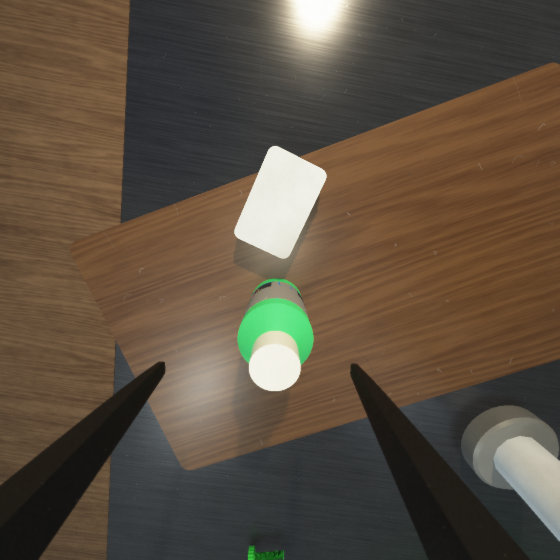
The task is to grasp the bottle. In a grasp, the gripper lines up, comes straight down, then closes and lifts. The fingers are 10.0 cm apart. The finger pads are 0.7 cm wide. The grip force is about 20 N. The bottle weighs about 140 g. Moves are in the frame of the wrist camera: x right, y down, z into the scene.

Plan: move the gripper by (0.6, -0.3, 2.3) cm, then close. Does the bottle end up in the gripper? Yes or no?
Yes

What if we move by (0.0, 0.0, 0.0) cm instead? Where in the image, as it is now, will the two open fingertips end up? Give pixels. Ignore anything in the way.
(164, 366) and (349, 368)

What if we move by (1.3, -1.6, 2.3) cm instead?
(201, 329) and (360, 330)

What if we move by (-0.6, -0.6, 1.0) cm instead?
(161, 350) and (334, 352)

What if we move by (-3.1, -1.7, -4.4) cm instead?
(27, 360) and (299, 363)
